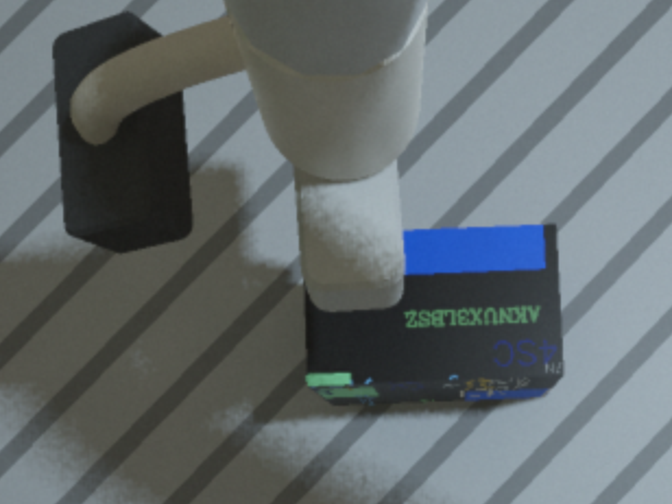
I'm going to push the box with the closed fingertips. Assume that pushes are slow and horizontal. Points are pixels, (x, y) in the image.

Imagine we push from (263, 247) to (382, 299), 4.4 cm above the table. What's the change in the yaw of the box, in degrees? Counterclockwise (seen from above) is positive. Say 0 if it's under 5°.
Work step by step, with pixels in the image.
In the image, it goes mostly right.
The center of mass is at (434, 323).
The push's line passes through the center of mass.
Pushing right, through the center of mass, slides it with almost no turn.
Answer: 0
